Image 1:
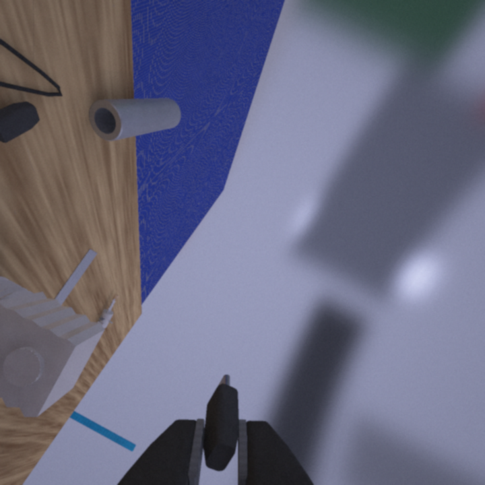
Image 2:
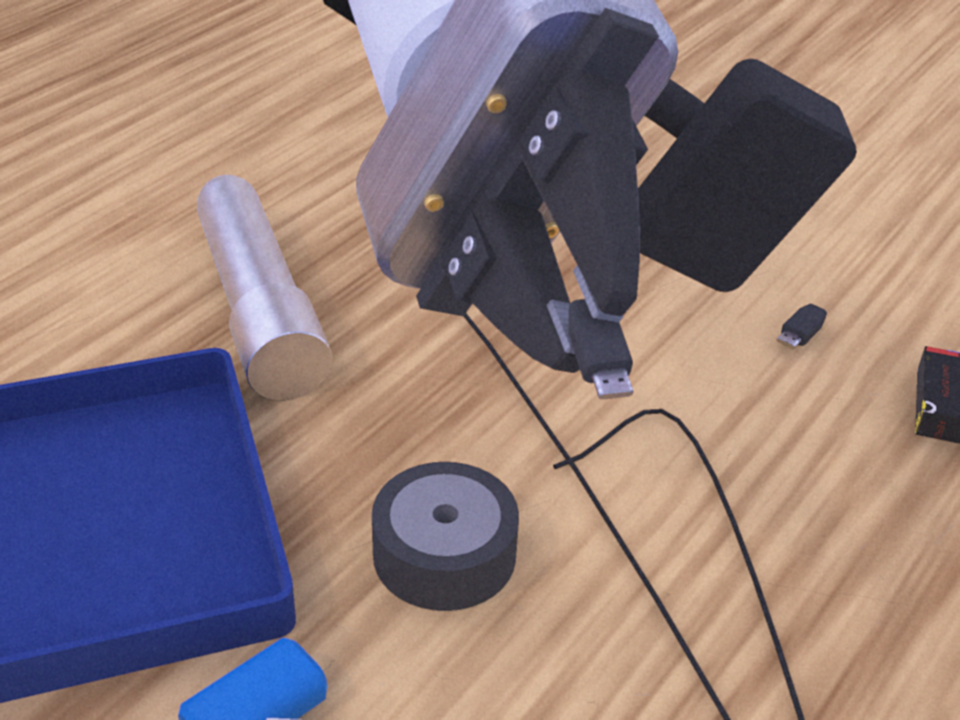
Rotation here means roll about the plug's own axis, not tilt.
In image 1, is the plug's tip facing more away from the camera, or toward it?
away

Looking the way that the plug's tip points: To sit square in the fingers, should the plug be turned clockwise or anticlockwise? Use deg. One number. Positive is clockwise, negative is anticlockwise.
-26
